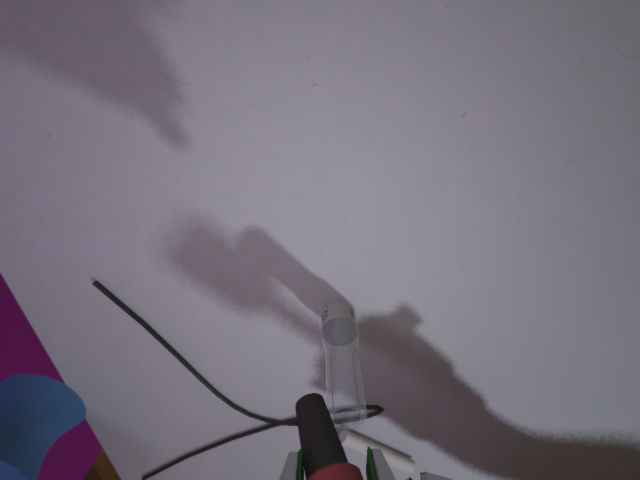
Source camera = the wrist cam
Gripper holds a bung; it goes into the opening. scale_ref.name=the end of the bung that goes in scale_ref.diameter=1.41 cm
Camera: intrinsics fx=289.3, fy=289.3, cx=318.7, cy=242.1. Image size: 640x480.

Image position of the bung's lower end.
(309, 403)
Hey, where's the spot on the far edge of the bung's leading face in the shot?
(310, 412)
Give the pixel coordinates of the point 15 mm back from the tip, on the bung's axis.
(320, 442)
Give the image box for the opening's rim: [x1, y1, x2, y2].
[333, 408, 360, 426]
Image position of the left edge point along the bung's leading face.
(295, 407)
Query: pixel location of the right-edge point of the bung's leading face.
(323, 399)
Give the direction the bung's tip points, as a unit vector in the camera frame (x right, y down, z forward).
[-0.27, -0.42, 0.87]
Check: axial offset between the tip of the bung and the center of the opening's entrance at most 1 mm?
no
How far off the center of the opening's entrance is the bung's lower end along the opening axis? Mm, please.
23.4 mm
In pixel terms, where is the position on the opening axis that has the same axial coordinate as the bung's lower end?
(351, 468)
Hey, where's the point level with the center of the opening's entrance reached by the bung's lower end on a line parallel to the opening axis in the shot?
(311, 356)
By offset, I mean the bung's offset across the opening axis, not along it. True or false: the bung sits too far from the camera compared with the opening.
False
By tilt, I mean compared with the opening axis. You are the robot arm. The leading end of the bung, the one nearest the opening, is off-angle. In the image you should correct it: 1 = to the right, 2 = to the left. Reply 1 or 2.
1
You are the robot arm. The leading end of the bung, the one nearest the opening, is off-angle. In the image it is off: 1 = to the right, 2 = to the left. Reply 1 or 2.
2
